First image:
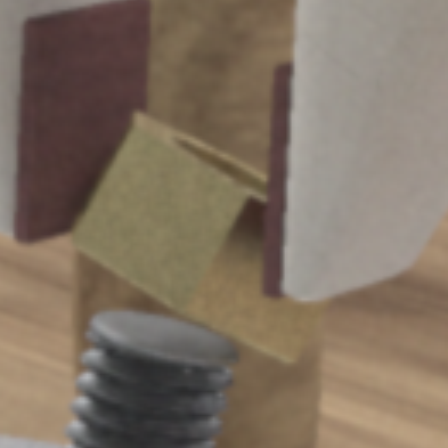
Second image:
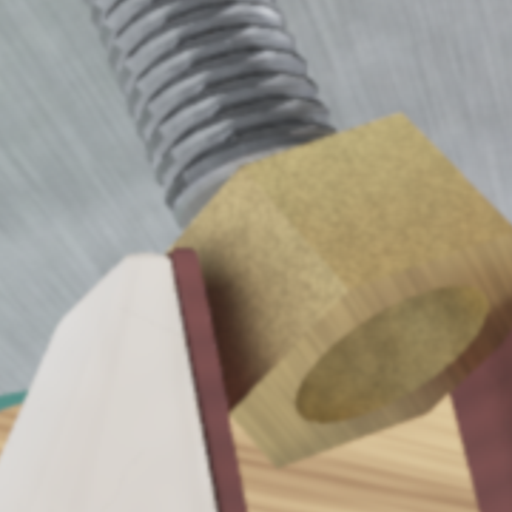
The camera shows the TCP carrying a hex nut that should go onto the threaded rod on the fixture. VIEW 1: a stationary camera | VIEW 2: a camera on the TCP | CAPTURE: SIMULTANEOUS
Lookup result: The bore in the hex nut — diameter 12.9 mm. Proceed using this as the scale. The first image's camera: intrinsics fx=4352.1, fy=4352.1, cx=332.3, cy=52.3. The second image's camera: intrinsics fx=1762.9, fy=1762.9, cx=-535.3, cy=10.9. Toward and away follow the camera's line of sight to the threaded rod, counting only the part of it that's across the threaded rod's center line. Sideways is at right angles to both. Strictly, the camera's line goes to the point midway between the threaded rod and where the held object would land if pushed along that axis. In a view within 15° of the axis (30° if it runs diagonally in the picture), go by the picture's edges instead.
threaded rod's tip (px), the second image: (264, 198)
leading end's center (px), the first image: (181, 294)
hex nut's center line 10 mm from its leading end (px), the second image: (388, 354)
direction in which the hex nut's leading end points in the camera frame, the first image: [-0.48, 0.87, 0.05]
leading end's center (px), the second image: (286, 233)
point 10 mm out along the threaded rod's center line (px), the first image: (197, 207)
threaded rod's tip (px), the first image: (166, 332)
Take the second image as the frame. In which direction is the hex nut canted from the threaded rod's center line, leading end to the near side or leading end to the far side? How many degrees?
far side, 5 degrees
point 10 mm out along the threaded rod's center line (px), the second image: (324, 337)
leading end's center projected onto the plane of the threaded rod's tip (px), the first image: (172, 332)
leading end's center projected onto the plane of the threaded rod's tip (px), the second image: (268, 193)
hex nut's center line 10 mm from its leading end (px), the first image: (244, 180)
